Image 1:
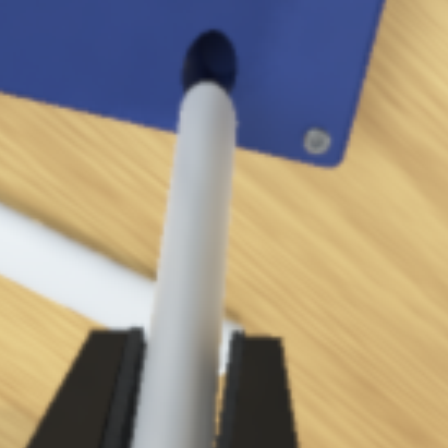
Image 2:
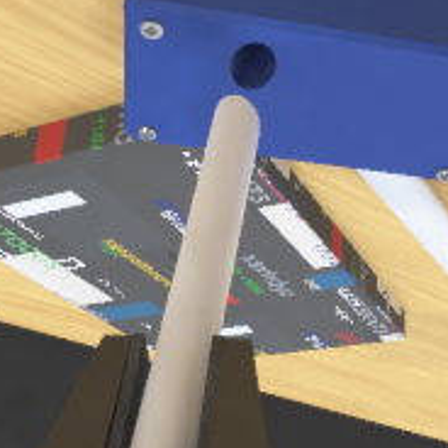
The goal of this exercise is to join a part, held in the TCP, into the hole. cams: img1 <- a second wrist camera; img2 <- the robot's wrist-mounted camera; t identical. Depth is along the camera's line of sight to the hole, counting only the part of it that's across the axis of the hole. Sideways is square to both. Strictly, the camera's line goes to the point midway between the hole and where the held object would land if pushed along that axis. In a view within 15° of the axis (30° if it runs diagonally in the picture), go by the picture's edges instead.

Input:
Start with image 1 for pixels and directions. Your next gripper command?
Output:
Tilt the part's tail end 9° left and 11° toward the camera, pivoting on its tip. Roll it 11° clockwise, as seen from its tail end. Shift the part 0.3 cm left and 0.2 cm toward the camera. Then slide it straight in.
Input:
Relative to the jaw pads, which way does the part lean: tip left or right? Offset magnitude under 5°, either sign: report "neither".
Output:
neither
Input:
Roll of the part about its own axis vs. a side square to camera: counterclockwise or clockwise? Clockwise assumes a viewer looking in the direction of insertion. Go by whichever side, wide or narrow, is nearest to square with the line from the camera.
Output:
counterclockwise
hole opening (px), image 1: [209, 72]
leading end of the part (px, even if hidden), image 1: [208, 119]
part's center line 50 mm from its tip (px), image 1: [184, 350]
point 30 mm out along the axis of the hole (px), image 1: [181, 135]
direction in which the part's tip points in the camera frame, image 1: [-0.03, -0.65, 0.76]
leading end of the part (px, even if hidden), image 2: [237, 122]
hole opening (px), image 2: [253, 66]
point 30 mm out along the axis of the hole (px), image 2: [243, 196]
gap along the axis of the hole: 1.5 cm
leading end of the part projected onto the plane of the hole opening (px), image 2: [242, 57]
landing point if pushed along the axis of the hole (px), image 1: [220, 88]
